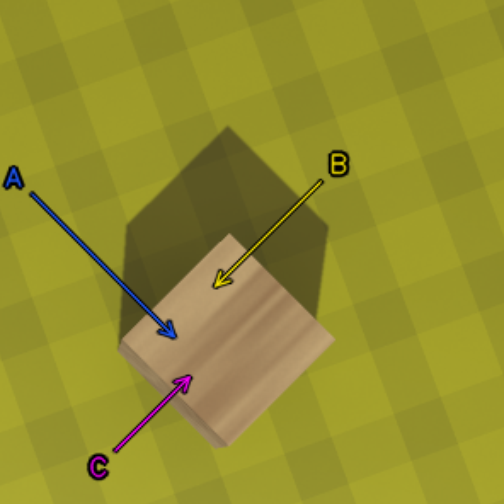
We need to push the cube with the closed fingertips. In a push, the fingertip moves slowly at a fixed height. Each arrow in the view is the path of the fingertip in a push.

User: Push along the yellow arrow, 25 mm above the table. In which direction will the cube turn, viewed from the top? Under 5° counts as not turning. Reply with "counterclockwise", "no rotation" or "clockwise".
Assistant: counterclockwise
